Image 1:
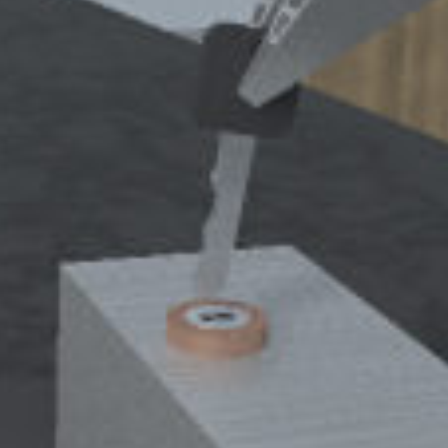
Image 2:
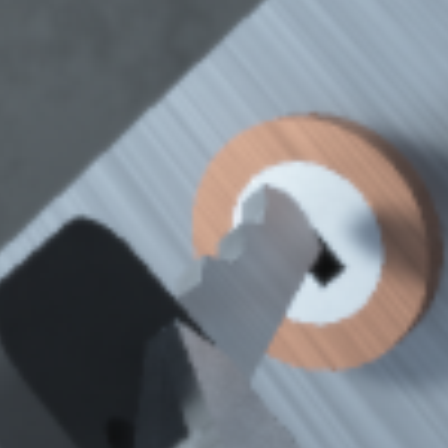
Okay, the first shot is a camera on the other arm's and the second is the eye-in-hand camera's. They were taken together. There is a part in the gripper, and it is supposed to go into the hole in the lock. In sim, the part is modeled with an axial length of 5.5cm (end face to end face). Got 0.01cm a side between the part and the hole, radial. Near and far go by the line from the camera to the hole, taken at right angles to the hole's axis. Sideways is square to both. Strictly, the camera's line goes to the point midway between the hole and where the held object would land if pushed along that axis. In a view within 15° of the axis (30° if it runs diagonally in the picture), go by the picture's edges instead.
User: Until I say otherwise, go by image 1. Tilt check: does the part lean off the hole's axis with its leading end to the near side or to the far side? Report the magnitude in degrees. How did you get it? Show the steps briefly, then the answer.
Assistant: If it were straight, the part would be seen about 70° from end-on
It's seen about 76° from end-on
Its tail end leans 76 - 70 = 6° to the far side, so its leading end points to the near side
Answer: 6° to the near side
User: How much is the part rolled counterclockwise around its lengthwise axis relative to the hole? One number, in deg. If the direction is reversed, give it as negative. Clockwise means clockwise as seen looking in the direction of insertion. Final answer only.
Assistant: 0
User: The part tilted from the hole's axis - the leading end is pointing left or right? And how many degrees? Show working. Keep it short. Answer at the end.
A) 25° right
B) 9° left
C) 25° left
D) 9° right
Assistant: Leading end at (204, 297)
50 mm back along its center line: (253, 52)
If it were straight, that would be at (213, 51)
The difference has a component of 40.5 px right
At about 5.13 px/mm, that's 40.5 / 5.13 = 7.9 mm
Its tail end leans asin(7.9 / 50) = 9° that way, so its leading end points left
Answer: B
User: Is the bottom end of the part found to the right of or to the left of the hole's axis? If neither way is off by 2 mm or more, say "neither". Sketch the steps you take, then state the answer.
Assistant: Leading end at (204, 297), hole at (217, 317)
Gap along the axis ≈ 3.8 mm
Pushed straight in, it lands at (203, 315)
Its miss has a component of 14.1 px left
Scale that way ≈ 5.02 px/mm
Offset = 14.1 / 5.02 = 2.8 mm
Answer: left
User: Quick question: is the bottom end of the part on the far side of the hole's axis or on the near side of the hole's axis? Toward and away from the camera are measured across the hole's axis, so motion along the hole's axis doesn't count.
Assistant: far side
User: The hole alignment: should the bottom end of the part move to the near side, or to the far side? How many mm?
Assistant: 0.7 mm to the near side
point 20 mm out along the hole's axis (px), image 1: (221, 220)
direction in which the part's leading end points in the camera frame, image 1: [-0.19, 0.98, 0.09]
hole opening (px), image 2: (305, 241)
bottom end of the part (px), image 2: (285, 212)
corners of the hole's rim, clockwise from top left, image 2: (264, 216), (288, 195), (347, 268), (322, 289)
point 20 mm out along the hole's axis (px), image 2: (217, 283)
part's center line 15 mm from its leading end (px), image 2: (249, 266)
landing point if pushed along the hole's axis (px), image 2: (300, 206)
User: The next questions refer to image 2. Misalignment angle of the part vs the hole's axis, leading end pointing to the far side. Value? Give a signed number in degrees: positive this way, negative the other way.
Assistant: 5
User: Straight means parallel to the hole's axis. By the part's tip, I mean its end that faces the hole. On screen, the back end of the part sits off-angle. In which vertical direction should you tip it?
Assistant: Up
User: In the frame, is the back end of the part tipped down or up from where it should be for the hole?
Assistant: down
